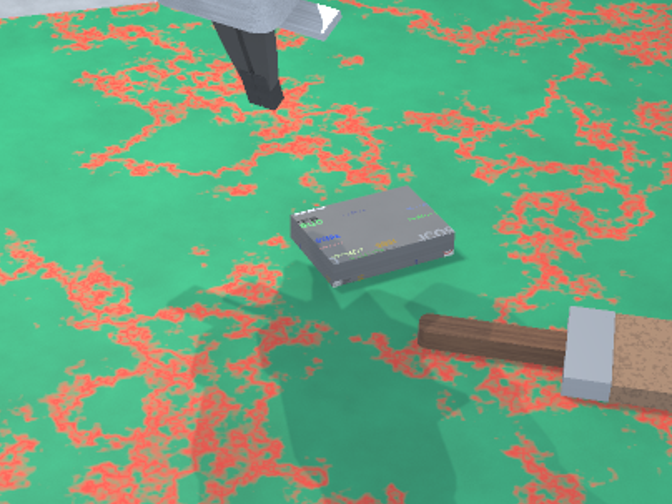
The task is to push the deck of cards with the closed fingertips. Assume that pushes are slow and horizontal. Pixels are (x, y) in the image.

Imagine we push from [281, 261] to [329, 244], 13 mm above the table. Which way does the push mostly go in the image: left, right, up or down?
right

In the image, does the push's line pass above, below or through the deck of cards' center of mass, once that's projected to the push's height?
Through it

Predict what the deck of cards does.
It slides along with almost no turn.
